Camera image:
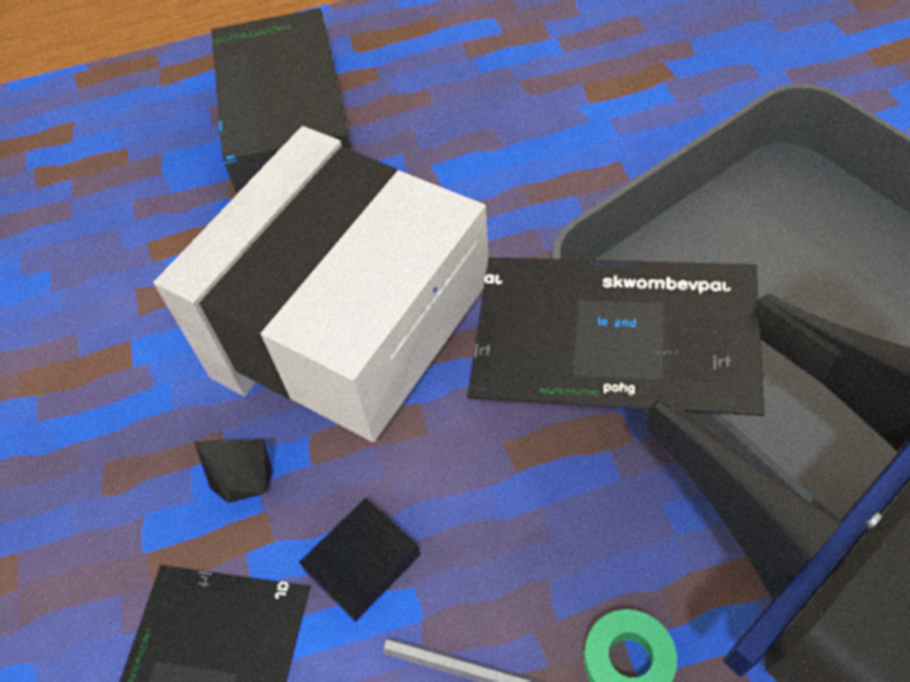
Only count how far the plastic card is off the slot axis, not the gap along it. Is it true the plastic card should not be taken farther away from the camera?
No

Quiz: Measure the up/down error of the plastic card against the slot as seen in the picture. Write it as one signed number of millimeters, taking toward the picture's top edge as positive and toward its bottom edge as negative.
-2.6 mm

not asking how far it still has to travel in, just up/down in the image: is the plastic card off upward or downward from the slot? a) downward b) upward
a

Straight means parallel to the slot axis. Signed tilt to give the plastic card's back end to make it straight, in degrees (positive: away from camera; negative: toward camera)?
-9°

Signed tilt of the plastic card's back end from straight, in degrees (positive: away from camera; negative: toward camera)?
+9°

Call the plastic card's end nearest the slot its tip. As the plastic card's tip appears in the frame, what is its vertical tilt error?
Tip tilted down

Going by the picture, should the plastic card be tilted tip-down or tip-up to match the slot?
tip-up

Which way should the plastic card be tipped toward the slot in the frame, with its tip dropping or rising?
rising
